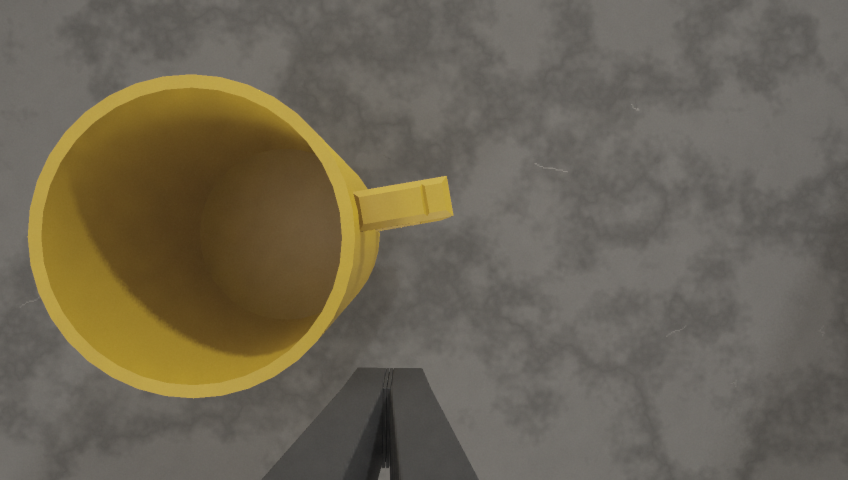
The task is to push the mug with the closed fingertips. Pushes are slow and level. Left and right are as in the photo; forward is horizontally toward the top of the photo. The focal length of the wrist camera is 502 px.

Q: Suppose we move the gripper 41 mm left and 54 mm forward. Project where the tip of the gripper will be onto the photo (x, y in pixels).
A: (261, 237)

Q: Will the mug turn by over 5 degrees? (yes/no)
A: no

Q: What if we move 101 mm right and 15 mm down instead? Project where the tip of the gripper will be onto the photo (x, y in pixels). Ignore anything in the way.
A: (671, 386)

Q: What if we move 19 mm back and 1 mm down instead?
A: (389, 458)
